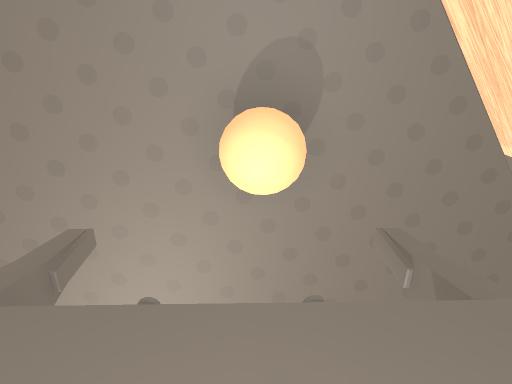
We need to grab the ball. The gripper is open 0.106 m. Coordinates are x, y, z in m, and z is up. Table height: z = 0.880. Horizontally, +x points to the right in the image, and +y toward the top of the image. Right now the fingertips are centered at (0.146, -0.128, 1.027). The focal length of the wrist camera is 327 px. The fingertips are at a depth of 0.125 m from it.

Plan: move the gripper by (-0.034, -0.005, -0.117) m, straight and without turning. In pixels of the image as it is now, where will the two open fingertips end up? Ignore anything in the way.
(116, 159) and (265, 160)

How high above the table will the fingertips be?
0.030 m

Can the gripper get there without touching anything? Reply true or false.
false

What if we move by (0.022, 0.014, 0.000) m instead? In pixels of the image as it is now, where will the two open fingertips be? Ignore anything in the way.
(150, 201) and (437, 201)

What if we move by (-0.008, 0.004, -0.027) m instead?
(100, 198) and (334, 198)
